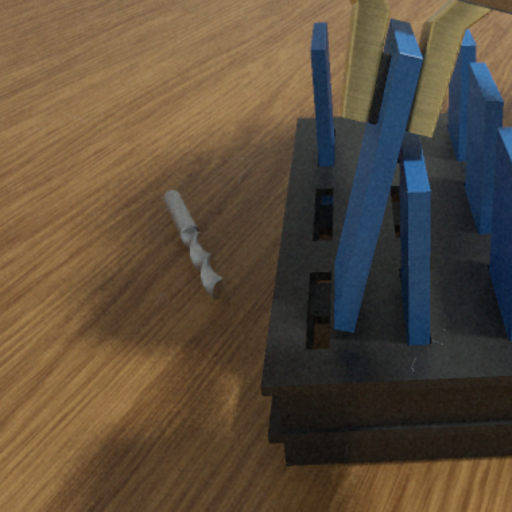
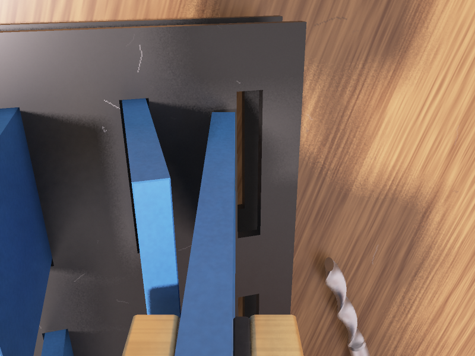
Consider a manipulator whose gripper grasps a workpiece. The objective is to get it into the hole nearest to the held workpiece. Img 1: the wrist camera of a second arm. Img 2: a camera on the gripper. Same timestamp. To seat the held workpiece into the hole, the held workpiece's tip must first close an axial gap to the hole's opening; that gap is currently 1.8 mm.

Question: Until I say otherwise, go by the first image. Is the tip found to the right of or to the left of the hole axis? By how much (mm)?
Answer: 7.2 mm right

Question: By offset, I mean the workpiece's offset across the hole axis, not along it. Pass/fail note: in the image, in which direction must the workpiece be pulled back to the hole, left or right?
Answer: Left

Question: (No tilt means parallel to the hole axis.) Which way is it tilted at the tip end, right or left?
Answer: left

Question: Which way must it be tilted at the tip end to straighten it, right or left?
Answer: right

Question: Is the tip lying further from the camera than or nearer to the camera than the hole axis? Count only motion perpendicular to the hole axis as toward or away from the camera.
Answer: Further

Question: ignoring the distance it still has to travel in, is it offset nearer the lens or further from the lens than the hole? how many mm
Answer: further from the lens, 2.8 mm

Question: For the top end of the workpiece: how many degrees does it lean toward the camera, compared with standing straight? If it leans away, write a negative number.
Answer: -2°

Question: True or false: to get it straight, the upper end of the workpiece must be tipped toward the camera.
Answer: True

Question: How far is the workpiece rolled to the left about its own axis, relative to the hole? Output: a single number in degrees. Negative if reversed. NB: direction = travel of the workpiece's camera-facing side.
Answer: 0
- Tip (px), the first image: (343, 295)
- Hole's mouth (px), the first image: (319, 307)
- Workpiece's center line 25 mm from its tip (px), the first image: (362, 215)
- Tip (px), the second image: (224, 186)
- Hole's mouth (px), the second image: (249, 169)
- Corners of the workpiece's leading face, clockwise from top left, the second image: (212, 111), (235, 111), (235, 249), (215, 249)
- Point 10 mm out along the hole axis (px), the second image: (261, 185)
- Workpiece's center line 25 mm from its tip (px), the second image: (221, 245)
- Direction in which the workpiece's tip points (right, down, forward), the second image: [0.00, -0.46, 0.89]
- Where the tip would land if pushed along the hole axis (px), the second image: (223, 183)
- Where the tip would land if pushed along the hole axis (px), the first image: (343, 301)

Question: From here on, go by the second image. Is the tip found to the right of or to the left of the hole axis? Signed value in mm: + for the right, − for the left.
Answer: -7.0

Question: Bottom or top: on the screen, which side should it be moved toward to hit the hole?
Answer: top

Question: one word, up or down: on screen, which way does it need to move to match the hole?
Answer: up
